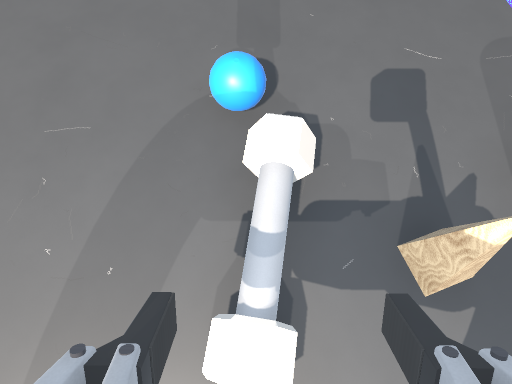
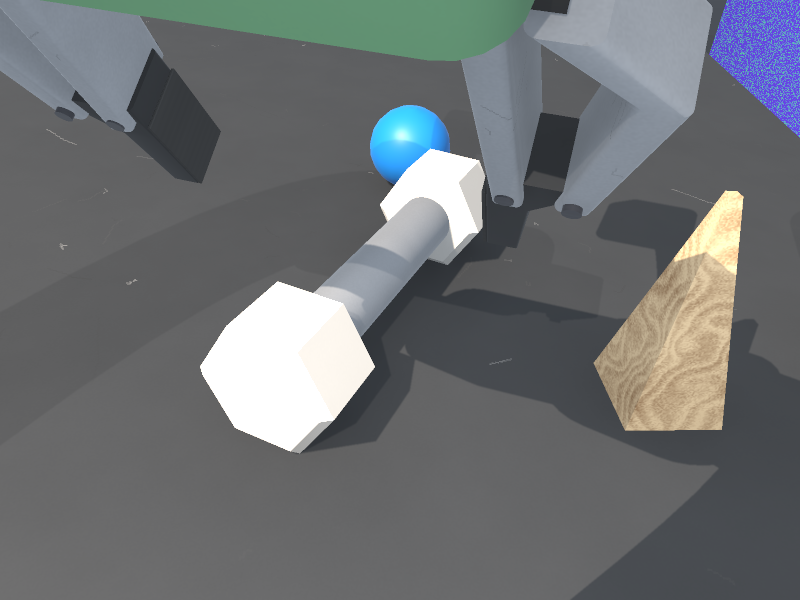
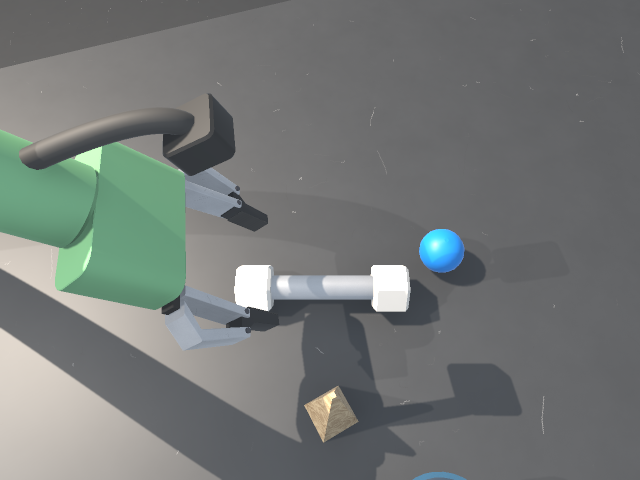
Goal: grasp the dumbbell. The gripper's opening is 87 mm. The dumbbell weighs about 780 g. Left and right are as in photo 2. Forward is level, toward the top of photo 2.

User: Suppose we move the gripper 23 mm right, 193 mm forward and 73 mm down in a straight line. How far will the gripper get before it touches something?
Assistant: About 126 mm
